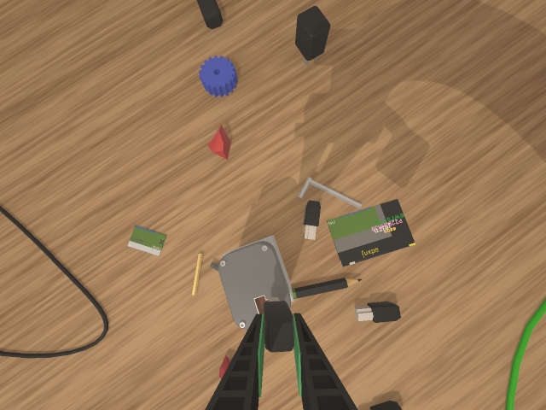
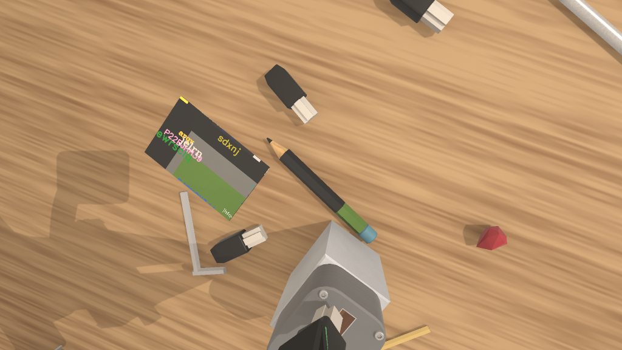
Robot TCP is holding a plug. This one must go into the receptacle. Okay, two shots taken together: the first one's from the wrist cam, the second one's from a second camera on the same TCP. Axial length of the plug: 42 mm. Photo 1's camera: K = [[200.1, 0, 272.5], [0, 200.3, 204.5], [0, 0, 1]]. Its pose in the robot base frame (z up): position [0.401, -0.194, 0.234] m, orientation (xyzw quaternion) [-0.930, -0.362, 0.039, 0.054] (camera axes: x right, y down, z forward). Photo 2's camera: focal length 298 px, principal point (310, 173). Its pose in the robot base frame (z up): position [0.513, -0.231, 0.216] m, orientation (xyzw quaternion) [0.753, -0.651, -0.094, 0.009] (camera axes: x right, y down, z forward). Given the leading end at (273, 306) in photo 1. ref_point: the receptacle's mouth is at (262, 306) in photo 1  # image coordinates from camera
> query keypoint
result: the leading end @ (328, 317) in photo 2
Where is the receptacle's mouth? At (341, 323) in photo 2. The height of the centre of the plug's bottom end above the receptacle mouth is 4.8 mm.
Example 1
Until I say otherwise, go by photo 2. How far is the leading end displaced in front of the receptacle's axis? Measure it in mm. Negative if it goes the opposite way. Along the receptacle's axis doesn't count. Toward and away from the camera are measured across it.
5.2
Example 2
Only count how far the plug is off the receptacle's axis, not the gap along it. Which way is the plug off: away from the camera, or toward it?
toward
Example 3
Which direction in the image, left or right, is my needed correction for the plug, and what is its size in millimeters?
Right, 6.1 mm
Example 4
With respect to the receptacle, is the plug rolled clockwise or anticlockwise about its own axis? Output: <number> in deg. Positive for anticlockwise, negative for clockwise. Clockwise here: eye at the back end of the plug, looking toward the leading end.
-18
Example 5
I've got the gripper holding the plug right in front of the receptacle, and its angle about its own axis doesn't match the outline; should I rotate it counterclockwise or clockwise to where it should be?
Rotate it 18° counterclockwise.
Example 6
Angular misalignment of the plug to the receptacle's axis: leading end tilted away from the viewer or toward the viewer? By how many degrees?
away, 4 deg
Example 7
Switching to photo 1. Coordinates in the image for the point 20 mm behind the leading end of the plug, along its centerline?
(276, 318)
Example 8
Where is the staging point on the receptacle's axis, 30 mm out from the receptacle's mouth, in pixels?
(257, 327)
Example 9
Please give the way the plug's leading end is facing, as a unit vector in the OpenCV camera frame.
[-0.08, 0.17, 0.98]
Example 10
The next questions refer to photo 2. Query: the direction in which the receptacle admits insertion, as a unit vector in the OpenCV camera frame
[0.13, -0.14, 0.98]
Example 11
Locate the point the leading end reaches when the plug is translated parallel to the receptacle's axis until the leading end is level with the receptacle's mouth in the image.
(328, 311)
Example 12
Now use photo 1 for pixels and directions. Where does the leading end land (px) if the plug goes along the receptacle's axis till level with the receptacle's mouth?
(273, 303)
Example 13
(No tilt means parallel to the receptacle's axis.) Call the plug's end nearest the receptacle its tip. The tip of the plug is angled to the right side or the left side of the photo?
It is angled to the left side.
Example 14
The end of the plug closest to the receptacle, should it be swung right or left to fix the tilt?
It should be swung right.
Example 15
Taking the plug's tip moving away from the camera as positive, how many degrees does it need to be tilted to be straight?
-3°
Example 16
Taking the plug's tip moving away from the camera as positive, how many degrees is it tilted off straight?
3°
